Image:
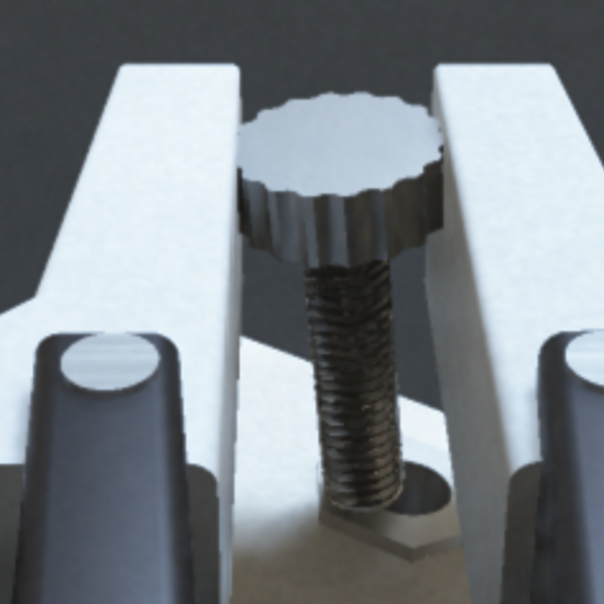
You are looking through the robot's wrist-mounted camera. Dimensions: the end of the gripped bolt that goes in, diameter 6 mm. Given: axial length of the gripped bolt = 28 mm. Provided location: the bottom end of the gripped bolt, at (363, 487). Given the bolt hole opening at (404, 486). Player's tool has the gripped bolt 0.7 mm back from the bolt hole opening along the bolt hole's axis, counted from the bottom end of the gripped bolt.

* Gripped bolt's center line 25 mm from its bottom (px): (340, 187)

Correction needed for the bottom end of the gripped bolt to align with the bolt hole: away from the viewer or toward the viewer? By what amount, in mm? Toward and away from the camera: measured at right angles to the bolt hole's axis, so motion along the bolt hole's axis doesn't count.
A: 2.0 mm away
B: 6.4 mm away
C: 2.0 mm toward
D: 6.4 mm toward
A

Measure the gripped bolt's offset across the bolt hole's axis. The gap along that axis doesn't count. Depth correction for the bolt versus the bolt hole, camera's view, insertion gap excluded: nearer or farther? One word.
farther
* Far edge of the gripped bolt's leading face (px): (367, 461)
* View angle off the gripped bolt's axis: 50°
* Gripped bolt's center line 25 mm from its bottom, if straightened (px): (407, 174)

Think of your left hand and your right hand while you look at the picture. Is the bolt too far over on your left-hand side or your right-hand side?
It's too far over on the left-hand side.

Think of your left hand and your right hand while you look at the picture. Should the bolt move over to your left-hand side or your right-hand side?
It should move over to the right-hand side.
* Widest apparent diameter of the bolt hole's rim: 95 px
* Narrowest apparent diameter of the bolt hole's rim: 54 px
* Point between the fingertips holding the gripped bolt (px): (335, 180)

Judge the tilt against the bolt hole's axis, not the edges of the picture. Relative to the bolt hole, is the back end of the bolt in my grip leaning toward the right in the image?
No

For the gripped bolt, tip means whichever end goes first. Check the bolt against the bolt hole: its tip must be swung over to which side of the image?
Left
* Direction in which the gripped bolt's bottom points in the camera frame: [0.08, 0.90, 0.43]

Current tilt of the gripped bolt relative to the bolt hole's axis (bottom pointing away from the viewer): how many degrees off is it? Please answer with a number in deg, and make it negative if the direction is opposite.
6

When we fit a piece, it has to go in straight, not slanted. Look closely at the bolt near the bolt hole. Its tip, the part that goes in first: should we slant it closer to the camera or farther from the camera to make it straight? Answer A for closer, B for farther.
A
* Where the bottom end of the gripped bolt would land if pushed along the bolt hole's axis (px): (362, 495)
